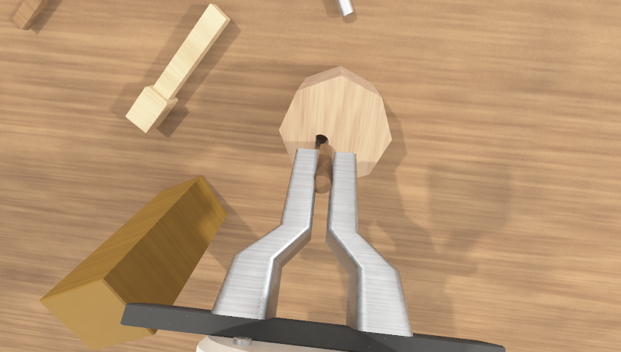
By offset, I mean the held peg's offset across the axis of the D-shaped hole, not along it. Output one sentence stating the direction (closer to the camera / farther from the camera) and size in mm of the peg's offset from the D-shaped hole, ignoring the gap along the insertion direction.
The peg is 3 mm farther from the camera.
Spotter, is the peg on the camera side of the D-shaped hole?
No
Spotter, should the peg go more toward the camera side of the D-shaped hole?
Yes
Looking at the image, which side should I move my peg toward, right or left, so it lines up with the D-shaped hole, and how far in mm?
Left, 2 mm
